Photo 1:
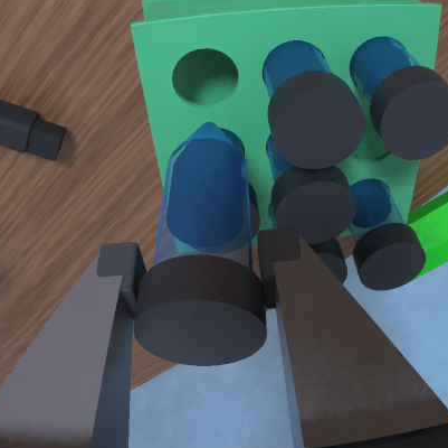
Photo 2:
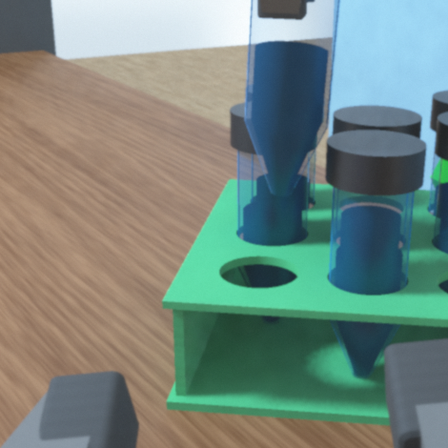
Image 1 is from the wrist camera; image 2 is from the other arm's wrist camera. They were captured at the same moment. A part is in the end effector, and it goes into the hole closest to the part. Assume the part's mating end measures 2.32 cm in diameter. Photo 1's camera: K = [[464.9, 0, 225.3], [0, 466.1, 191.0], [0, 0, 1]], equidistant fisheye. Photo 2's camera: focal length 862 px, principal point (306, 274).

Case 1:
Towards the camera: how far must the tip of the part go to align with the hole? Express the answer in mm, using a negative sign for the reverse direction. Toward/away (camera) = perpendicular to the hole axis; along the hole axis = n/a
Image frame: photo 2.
-0.4
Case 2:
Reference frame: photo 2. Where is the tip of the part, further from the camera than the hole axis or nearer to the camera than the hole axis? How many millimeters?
0.4 mm nearer
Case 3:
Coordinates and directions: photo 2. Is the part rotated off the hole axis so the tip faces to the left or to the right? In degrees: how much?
3 degrees left
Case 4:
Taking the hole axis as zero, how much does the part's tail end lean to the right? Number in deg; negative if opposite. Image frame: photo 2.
3
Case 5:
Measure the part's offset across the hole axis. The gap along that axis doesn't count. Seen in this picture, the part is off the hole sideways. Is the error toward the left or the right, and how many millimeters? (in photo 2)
Toward the right, 6.1 mm
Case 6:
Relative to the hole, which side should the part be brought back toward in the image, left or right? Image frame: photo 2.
Left
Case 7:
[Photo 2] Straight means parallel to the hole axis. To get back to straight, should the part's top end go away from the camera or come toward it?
Away
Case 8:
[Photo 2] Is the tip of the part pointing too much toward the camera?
No
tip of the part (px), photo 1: (209, 129)
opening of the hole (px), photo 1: (205, 79)
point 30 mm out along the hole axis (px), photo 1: (206, 120)
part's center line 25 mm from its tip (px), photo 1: (206, 180)
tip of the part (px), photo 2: (281, 192)
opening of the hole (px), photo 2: (259, 271)
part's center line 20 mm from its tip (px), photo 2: (286, 125)
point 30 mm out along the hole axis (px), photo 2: (260, 175)
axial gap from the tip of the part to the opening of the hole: 25.1 mm
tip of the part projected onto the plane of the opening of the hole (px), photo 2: (279, 272)
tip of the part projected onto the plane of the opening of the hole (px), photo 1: (208, 94)
